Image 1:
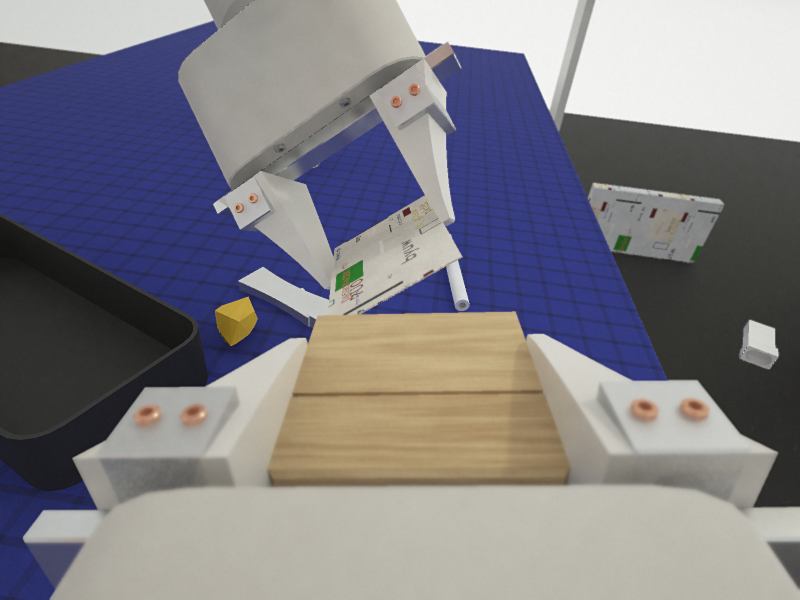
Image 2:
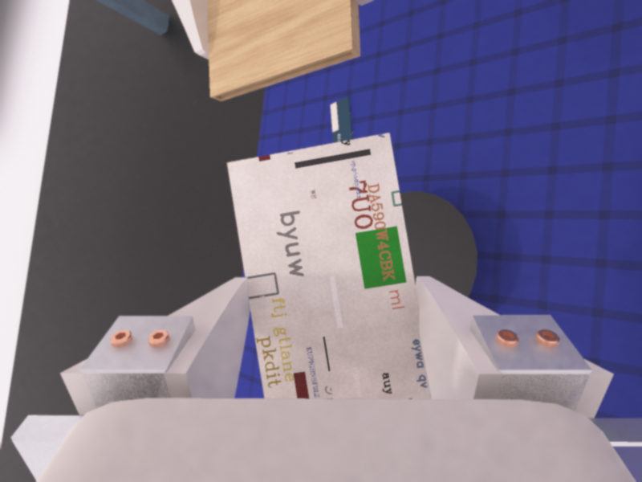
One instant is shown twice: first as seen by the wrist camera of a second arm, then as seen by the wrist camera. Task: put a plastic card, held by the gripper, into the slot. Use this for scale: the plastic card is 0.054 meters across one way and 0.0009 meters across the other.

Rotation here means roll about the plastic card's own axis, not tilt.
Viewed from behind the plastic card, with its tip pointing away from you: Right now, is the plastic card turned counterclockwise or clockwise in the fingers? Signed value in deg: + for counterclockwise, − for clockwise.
2.7

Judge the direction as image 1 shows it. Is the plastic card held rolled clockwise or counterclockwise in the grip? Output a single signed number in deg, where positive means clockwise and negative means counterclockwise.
2.7

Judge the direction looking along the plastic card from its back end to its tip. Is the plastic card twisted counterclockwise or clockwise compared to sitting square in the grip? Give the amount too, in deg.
2.7° counterclockwise

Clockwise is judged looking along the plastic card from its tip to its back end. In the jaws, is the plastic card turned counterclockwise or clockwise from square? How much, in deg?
2.7° clockwise
